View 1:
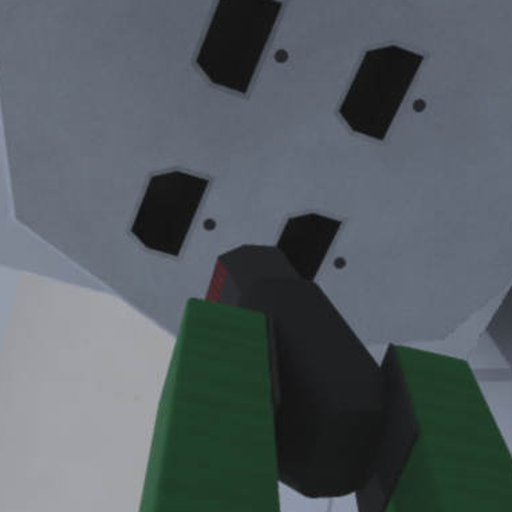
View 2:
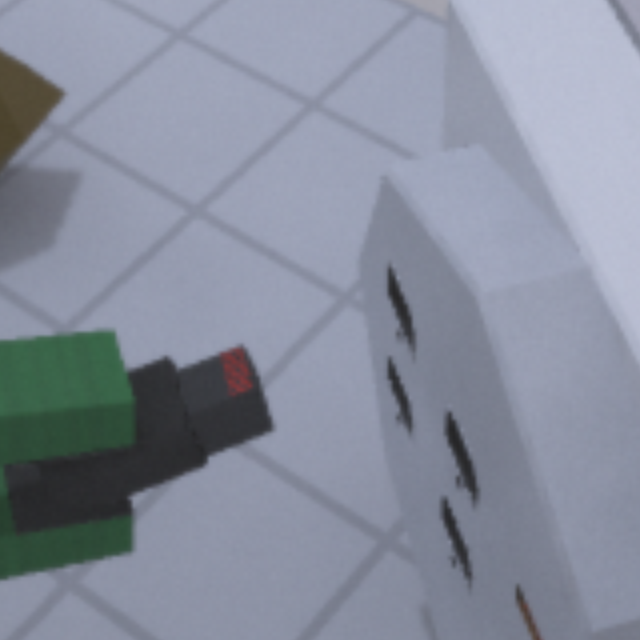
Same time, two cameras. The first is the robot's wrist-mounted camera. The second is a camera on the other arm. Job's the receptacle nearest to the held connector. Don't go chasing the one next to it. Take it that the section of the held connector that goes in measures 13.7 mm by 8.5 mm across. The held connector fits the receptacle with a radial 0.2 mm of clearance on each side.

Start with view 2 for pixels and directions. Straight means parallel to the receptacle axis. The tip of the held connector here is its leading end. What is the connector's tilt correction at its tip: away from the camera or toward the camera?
The tip needs 10° away from the camera.

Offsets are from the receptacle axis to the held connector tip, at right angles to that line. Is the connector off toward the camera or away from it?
away

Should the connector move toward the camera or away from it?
toward

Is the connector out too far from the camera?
Yes

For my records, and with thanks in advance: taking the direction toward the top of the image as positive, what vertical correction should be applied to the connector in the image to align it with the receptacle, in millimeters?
+6 mm

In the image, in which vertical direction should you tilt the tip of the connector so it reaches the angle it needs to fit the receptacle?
Down

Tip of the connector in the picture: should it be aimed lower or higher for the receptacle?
lower

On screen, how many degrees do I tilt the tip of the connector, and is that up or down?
7°, down
